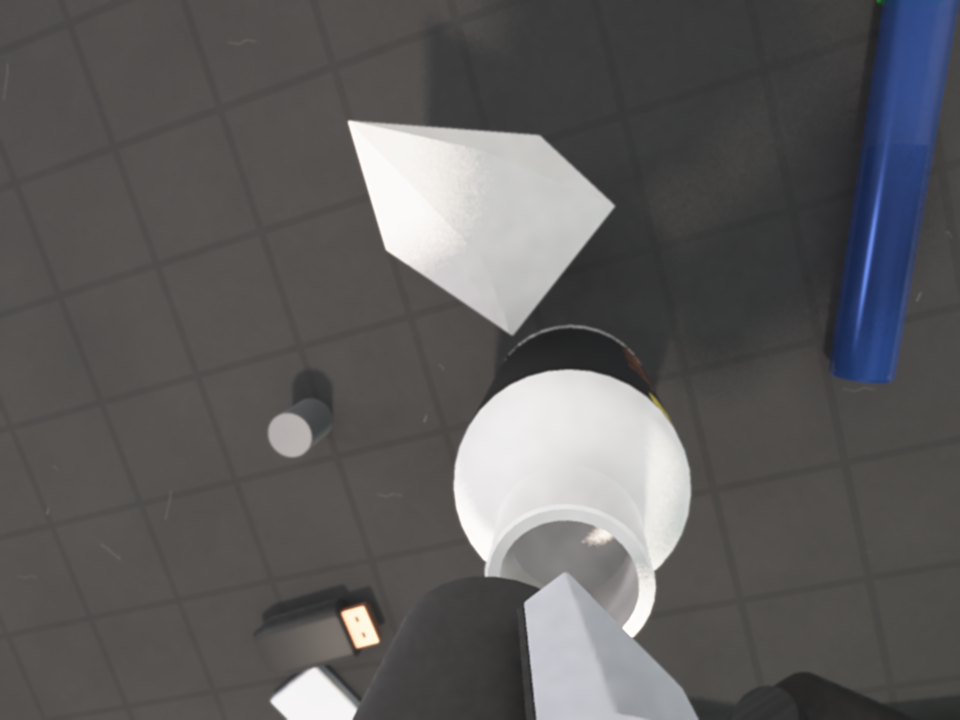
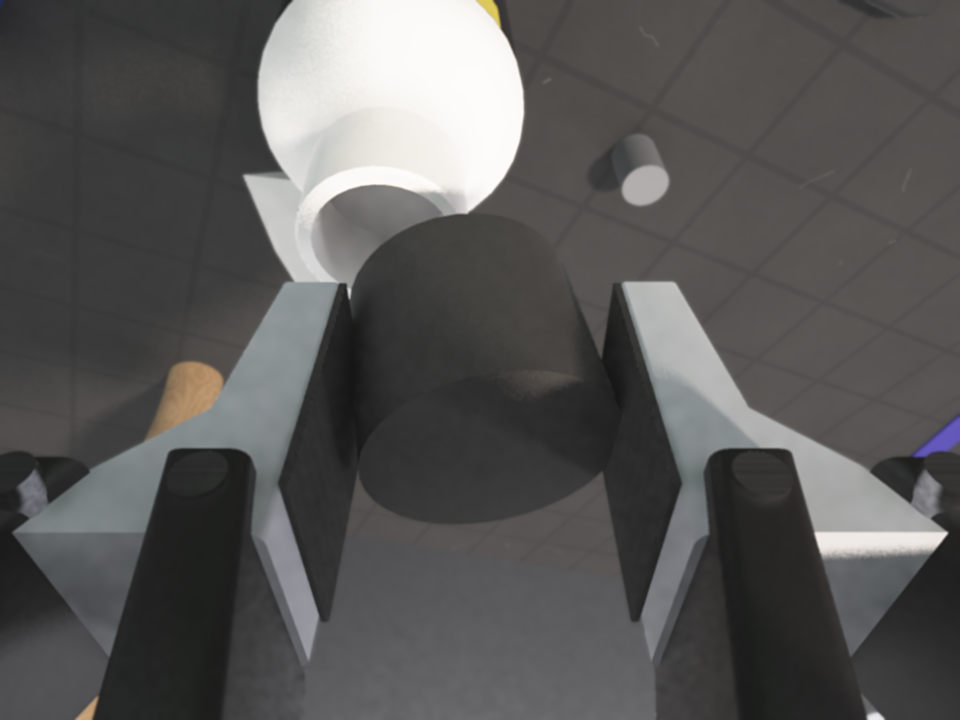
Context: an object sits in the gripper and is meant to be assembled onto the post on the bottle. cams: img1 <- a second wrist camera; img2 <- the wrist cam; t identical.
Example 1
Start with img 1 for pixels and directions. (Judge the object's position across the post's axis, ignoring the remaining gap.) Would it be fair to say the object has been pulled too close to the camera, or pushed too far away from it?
pushed

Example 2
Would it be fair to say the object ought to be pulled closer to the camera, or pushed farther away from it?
pulled

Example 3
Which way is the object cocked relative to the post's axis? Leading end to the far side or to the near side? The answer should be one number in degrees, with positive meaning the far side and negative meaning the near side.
-5

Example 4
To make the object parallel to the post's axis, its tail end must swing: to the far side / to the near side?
near side

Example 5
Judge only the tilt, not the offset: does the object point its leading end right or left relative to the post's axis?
right

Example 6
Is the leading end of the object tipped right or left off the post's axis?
right

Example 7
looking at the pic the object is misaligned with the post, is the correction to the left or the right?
to the right
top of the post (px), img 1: (568, 585)
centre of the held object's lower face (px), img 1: (501, 671)
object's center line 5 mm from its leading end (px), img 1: (493, 698)
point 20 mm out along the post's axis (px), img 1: (567, 671)
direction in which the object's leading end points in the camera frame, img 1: [0.23, -0.27, 0.93]
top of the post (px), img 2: (383, 245)
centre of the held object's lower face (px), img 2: (460, 302)
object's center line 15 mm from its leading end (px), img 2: (477, 384)
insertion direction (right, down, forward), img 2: [-0.05, -0.75, 0.66]
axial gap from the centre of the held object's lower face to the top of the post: 12.2 mm
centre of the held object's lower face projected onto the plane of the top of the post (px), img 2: (457, 247)
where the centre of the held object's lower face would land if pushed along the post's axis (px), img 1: (509, 619)

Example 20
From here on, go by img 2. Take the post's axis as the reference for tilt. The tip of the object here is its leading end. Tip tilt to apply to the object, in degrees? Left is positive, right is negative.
-7°

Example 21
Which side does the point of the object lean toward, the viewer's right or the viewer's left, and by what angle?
The viewer's left, 7°
